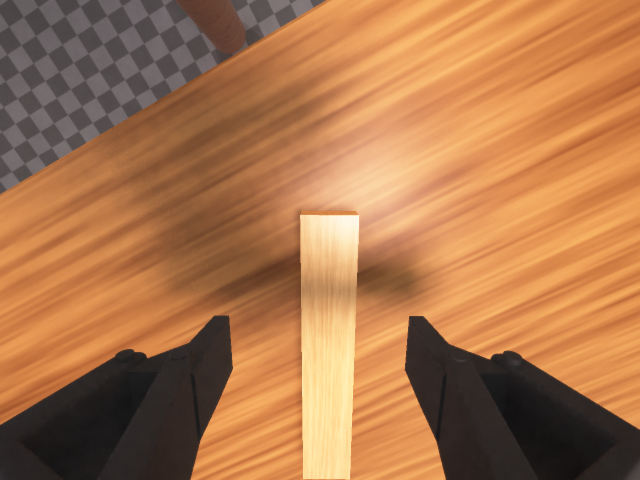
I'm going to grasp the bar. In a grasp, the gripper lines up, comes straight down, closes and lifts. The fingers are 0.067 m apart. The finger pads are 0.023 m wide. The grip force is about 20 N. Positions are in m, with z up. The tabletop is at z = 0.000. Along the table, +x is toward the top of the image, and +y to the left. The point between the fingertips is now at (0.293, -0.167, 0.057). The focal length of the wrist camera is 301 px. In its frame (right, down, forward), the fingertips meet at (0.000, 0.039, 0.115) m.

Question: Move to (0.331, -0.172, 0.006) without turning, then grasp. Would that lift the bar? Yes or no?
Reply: Yes

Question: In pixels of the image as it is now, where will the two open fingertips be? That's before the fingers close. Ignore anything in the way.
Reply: (263, 221) and (393, 221)
